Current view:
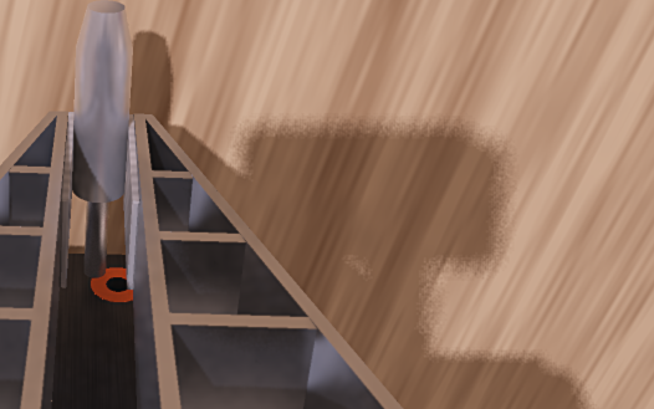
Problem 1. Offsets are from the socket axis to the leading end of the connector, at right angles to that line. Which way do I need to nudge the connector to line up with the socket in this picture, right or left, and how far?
Right, 4.3 mm
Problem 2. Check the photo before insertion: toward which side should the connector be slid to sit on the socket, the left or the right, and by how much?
The right, 4.3 mm
